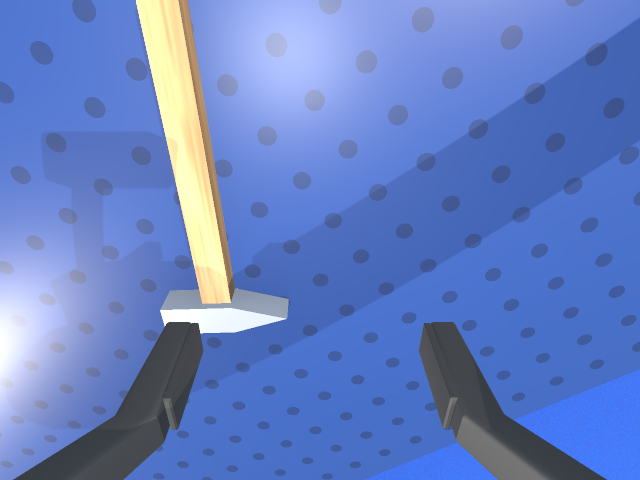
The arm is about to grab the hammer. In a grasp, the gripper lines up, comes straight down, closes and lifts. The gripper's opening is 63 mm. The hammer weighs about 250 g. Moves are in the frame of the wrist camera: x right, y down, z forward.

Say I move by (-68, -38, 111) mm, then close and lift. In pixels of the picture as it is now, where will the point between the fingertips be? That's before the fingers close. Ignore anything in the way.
(195, 221)

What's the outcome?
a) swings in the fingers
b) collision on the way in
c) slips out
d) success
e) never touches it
e

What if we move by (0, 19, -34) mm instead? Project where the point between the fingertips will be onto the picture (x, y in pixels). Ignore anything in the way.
(308, 474)

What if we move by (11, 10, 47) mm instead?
(341, 332)

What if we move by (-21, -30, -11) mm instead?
(231, 232)
